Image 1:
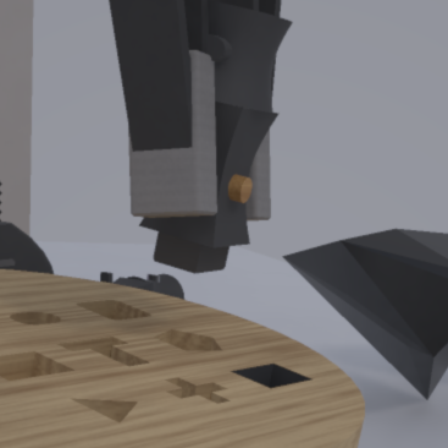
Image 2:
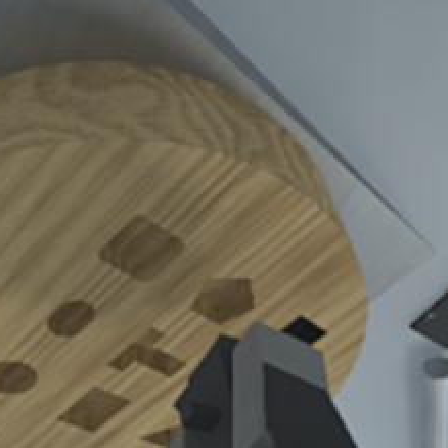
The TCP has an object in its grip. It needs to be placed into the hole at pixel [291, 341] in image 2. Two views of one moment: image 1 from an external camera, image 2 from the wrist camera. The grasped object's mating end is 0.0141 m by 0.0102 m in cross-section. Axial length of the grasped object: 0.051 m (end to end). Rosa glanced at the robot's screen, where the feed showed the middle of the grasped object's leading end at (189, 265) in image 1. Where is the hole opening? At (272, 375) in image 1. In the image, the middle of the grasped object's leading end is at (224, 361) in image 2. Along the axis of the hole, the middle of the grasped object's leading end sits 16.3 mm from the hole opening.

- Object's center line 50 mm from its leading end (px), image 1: (240, 17)
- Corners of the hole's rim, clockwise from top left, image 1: (229, 371), (273, 363), (313, 379), (270, 388)
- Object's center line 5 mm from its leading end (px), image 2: (229, 379)
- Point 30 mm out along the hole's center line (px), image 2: (323, 445)
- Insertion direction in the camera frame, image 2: [-0.18, -0.79, 0.58]
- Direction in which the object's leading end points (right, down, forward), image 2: [-0.22, -0.76, 0.61]
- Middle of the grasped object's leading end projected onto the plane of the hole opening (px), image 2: (211, 304)
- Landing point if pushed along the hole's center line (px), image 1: (176, 340)
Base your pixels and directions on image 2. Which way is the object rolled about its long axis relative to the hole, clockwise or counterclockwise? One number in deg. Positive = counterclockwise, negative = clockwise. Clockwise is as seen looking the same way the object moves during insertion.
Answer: +14
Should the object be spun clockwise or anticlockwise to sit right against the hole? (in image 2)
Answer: clockwise
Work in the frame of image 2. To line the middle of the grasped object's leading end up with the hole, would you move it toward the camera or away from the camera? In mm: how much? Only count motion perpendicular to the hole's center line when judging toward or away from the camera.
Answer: Away, 19.2 mm
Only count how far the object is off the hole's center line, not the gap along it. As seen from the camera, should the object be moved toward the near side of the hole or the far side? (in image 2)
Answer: far
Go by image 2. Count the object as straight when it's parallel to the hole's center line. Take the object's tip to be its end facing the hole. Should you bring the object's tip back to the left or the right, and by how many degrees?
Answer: The right, 3°
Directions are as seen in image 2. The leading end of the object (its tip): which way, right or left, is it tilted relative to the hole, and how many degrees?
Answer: Left, 3°
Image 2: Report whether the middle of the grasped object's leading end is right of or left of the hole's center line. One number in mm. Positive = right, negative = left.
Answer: -15.5
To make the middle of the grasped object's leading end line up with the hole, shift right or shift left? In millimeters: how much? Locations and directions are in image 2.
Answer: Right, 15.5 mm
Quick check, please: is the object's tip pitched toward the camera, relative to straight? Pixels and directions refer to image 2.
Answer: No
